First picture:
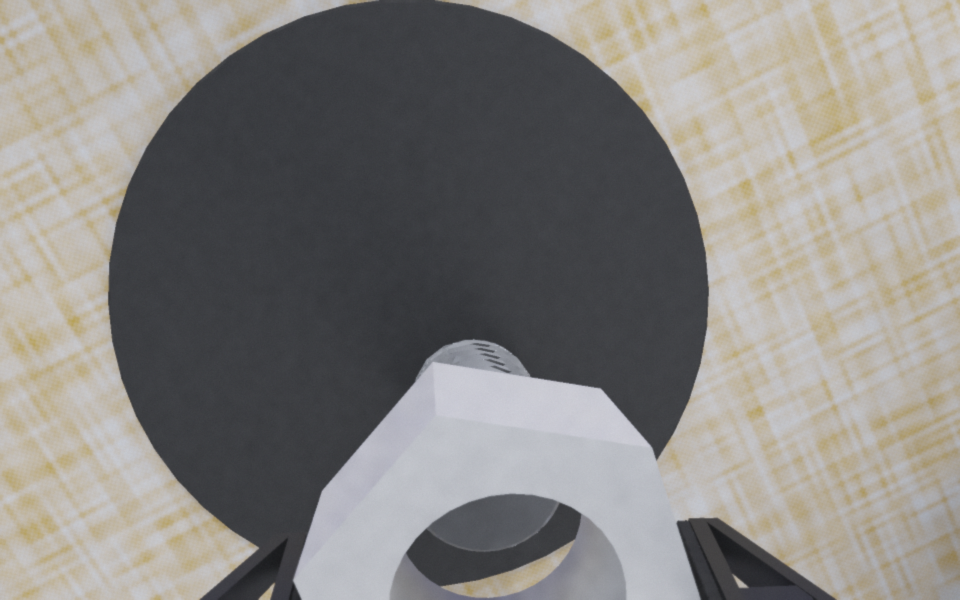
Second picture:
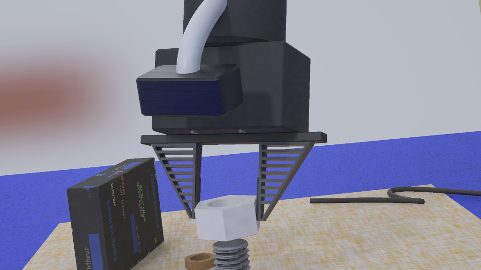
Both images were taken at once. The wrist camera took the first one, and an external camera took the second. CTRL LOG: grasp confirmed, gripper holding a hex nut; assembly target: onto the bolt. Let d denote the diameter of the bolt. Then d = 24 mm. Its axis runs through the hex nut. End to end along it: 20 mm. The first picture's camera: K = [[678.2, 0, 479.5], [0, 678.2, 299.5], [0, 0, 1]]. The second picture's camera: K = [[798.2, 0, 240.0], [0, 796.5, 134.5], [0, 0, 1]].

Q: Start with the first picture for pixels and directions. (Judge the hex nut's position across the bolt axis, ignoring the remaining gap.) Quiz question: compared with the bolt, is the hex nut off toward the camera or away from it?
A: Away from it
